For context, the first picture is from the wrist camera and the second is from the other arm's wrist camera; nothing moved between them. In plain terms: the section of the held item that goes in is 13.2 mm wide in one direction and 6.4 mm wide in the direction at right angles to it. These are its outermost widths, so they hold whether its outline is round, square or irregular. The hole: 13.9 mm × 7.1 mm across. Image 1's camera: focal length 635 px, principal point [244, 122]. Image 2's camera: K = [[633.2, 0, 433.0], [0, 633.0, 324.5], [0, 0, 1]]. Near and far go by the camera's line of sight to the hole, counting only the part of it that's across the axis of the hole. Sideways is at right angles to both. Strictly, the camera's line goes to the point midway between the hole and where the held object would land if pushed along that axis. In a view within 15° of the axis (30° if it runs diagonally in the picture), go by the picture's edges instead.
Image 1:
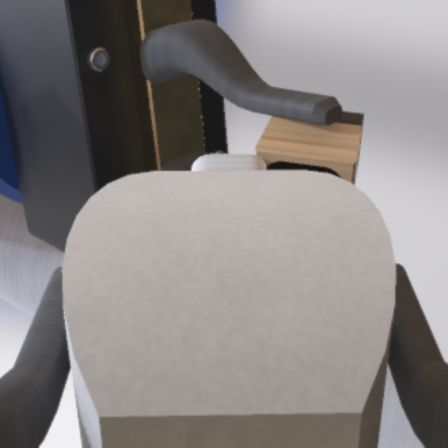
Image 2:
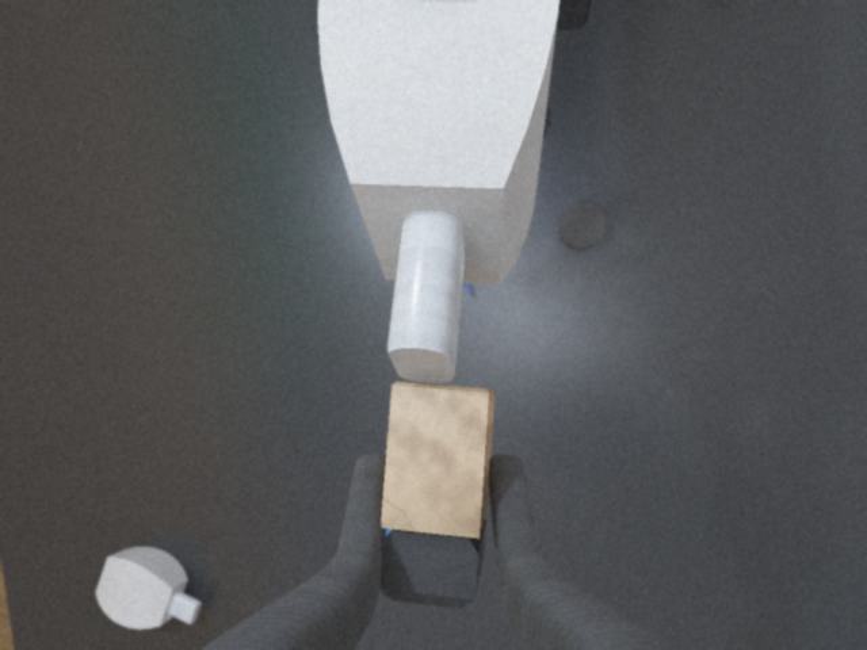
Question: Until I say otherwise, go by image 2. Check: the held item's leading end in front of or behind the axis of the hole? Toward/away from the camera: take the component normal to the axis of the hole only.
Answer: in front

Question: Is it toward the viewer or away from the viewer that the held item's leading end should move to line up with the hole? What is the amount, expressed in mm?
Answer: away, 12.5 mm

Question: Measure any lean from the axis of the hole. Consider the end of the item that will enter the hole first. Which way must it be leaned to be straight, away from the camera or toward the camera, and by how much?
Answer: Away from the camera, 14.7°

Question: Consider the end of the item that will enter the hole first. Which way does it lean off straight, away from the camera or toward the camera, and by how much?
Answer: Toward the camera, 14.7°

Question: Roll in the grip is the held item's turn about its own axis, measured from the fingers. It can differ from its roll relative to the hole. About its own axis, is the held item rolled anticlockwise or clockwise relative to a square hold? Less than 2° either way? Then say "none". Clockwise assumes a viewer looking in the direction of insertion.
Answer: none

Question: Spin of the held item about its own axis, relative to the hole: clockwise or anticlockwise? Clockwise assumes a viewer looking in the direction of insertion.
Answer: anticlockwise
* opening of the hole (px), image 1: [302, 183]
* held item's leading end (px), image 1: [229, 169]
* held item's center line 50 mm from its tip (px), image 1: [230, 390]
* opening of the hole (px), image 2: [448, 386]
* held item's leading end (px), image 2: [422, 367]
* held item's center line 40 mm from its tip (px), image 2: [453, 66]
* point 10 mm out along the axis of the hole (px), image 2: [454, 306]
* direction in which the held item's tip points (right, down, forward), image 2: [-0.09, 0.93, -0.35]
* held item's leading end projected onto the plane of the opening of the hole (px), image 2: [421, 383]
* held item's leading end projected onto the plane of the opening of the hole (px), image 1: [231, 165]

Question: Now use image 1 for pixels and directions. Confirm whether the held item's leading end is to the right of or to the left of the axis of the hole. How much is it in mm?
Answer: left, 12.6 mm

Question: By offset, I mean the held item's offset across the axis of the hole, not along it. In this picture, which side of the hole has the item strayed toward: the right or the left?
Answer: It has strayed toward the left.
